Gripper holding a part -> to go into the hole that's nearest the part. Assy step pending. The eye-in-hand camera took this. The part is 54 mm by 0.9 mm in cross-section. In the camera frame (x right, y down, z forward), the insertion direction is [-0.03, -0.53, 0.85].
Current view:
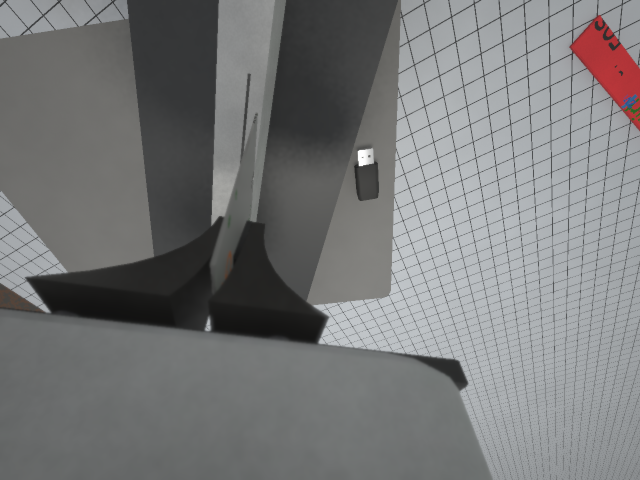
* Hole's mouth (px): [243, 135]
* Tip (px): [253, 169]
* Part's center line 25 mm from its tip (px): [247, 198]
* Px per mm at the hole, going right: 2.0
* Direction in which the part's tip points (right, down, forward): [-0.09, -0.68, 0.73]
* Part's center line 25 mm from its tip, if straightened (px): [241, 188]
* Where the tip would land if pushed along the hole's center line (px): [258, 162]
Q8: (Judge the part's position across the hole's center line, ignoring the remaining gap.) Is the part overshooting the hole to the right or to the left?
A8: right
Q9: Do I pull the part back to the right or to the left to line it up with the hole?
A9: left
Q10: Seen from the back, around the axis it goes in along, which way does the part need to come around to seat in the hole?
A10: Clockwise
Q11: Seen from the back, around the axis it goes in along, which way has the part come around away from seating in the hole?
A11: Counterclockwise
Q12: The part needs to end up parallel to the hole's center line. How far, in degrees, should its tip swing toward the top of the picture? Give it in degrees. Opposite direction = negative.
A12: -11
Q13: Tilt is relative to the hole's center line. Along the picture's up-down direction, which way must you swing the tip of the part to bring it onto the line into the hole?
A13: Downward
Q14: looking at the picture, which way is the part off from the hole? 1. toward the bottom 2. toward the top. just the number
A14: 1
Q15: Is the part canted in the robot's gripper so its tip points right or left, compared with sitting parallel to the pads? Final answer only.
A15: Left
